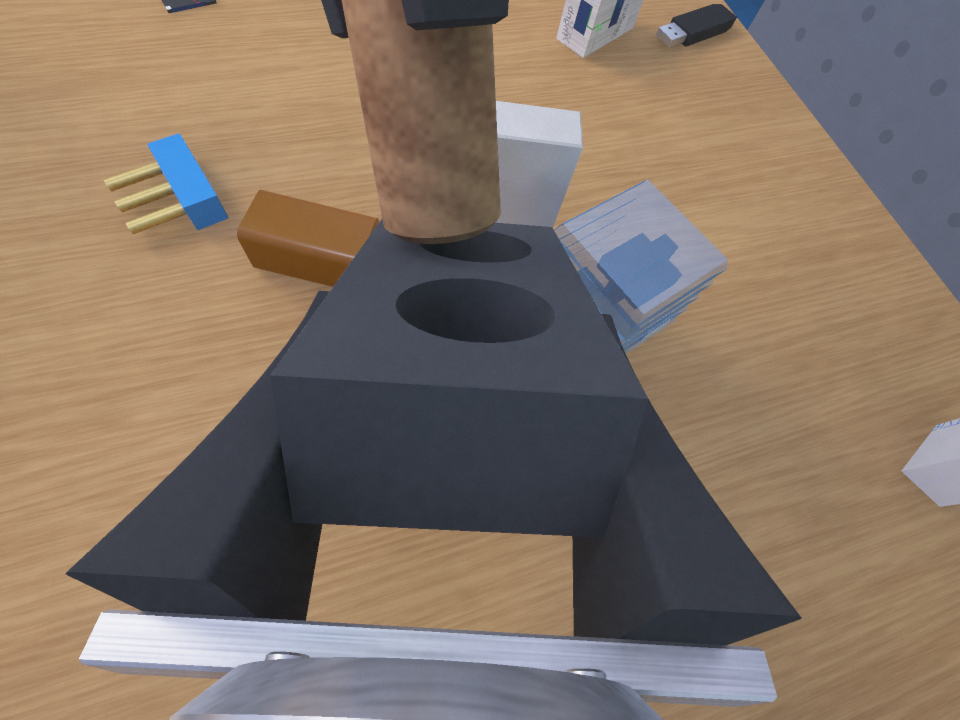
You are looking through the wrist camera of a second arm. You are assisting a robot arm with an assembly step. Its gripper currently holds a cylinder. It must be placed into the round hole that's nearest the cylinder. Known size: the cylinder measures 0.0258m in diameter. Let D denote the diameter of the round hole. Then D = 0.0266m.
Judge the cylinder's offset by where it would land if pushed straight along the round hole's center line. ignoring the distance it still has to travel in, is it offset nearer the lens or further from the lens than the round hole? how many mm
nearer the lens, 4 mm
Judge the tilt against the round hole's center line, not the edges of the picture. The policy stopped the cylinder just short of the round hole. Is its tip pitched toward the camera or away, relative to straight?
Its tip is pitched away from the camera.
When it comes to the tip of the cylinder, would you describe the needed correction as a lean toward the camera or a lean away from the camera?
Toward
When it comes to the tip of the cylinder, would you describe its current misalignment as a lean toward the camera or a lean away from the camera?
Away
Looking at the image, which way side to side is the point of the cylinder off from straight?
Right
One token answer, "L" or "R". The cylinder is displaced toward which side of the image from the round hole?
L
